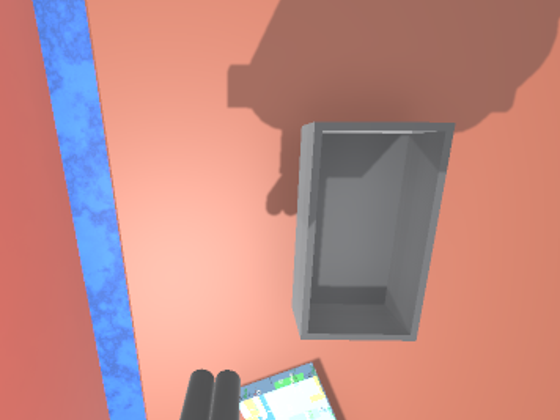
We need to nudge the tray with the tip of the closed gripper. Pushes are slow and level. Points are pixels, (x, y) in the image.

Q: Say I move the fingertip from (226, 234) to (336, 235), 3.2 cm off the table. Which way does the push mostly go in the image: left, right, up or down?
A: right

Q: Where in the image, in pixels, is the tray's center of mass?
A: (355, 230)

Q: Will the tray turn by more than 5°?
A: No
